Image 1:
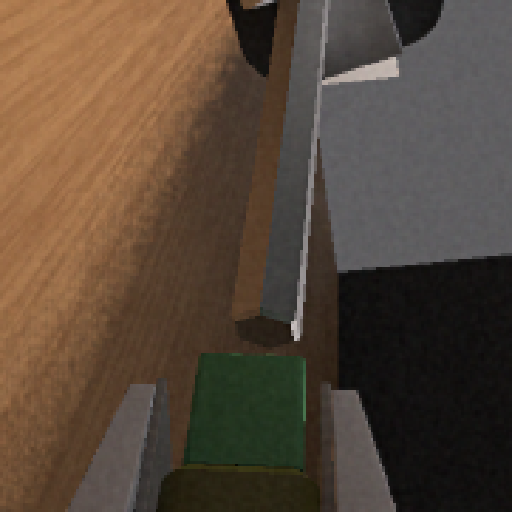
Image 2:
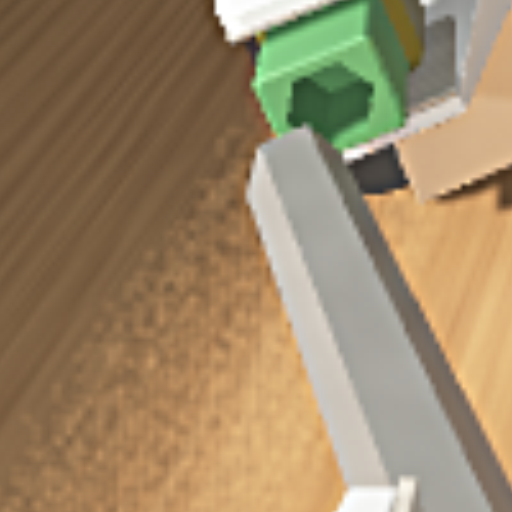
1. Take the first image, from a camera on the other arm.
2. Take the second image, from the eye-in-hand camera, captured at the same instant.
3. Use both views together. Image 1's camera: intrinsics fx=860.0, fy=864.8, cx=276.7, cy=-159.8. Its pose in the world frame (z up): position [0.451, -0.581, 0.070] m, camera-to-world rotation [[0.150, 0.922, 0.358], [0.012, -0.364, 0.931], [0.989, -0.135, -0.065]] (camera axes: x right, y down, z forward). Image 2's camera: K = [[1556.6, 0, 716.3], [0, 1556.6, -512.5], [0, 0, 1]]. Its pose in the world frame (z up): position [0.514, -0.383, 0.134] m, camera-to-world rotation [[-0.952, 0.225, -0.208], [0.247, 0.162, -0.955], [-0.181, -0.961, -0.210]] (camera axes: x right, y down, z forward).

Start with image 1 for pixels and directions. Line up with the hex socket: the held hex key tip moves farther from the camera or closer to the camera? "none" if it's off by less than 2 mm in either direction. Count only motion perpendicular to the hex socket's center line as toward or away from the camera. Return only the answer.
Closer
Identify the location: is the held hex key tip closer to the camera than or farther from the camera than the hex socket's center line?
Farther
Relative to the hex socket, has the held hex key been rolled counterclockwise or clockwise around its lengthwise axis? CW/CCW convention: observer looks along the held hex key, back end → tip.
Clockwise
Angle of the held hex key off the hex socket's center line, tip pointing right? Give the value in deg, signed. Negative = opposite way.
-3
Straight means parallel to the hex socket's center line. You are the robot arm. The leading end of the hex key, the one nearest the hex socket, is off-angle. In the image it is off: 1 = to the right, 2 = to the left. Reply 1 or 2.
2
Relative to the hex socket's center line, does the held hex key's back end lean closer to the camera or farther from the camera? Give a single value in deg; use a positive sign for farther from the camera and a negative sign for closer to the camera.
-17
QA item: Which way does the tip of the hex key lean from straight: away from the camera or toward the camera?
The tip leans 17° away from the camera.
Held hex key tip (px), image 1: (265, 332)
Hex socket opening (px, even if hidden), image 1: (252, 395)
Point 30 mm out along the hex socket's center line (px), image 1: (269, 185)
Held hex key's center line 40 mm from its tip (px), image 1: (298, 53)
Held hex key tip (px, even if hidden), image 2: (293, 170)
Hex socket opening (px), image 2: (330, 105)
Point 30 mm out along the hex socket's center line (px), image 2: (305, 320)
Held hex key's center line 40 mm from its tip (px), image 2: (395, 411)
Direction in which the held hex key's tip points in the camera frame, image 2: [-0.41, 0.02, 0.91]
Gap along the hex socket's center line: 10 mm
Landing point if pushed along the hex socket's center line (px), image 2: (302, 110)
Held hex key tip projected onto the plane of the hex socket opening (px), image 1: (258, 415)
